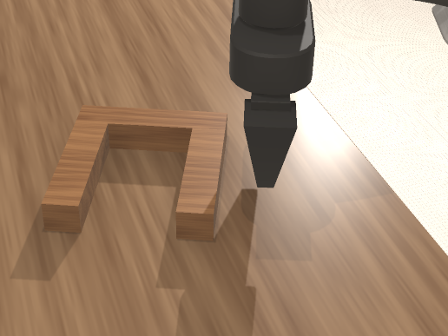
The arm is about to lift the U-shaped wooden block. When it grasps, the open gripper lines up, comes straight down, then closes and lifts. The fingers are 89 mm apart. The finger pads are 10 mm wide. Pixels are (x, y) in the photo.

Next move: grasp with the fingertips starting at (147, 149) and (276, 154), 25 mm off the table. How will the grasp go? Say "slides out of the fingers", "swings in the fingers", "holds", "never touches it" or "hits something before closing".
never touches it
